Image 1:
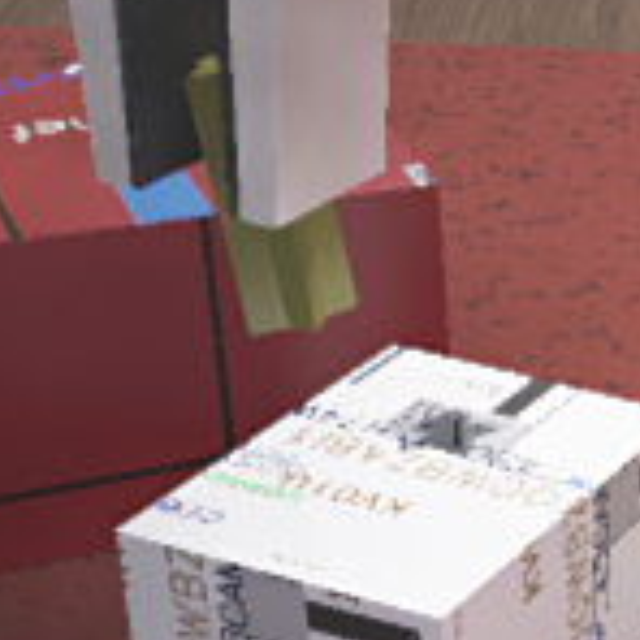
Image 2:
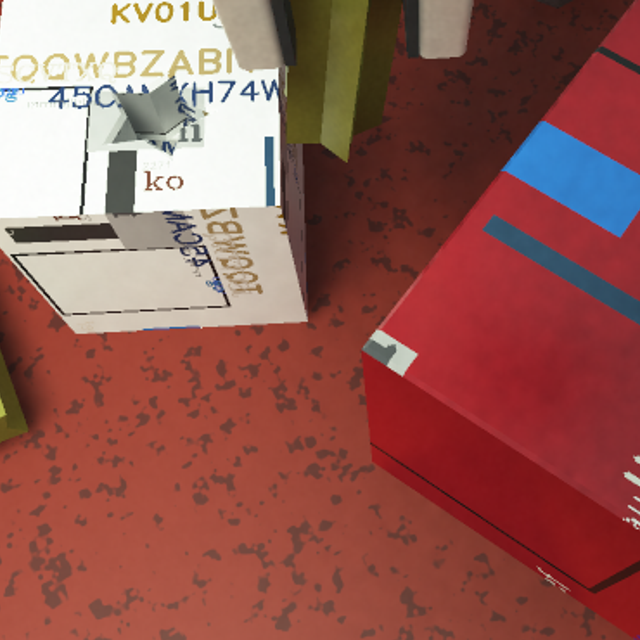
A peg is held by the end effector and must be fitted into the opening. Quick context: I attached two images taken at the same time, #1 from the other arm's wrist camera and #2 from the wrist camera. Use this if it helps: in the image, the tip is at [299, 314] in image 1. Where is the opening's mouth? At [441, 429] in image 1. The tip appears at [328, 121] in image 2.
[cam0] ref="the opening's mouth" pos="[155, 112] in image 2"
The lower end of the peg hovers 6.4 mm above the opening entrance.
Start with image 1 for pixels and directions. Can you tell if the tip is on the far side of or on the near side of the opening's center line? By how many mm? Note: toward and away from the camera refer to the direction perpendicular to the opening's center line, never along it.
Far side, 21.5 mm

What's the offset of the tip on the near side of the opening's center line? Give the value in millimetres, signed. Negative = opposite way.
-21.5

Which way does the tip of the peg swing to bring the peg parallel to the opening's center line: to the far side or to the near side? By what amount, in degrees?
Far side, 4°

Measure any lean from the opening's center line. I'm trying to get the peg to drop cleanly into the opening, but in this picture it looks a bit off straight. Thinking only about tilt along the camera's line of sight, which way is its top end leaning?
Away from the camera

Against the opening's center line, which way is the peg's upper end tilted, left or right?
Left

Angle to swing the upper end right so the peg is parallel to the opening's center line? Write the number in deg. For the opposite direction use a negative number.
8

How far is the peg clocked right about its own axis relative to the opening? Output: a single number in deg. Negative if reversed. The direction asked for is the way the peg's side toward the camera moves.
0
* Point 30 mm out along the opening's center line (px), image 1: [425, 203]
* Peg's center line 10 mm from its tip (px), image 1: [280, 241]
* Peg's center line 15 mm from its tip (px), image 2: [336, 33]
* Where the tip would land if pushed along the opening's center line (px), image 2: [332, 151]
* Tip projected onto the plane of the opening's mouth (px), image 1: [303, 360]
